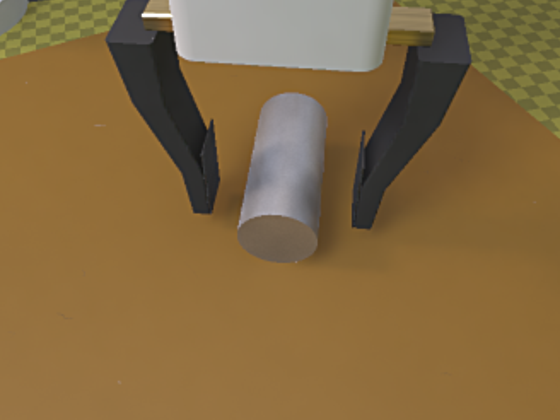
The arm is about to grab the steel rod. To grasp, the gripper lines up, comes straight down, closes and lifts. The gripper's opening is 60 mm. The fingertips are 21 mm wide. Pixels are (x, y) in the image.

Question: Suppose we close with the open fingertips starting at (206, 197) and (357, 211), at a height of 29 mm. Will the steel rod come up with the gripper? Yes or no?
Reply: No
